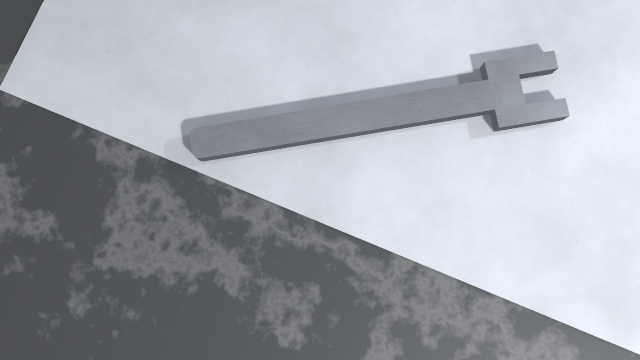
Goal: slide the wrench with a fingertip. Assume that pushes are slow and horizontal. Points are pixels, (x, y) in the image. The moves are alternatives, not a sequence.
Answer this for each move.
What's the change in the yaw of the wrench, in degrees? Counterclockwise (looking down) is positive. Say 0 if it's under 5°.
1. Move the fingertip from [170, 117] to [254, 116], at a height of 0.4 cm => 0
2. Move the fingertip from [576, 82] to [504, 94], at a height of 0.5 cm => 0
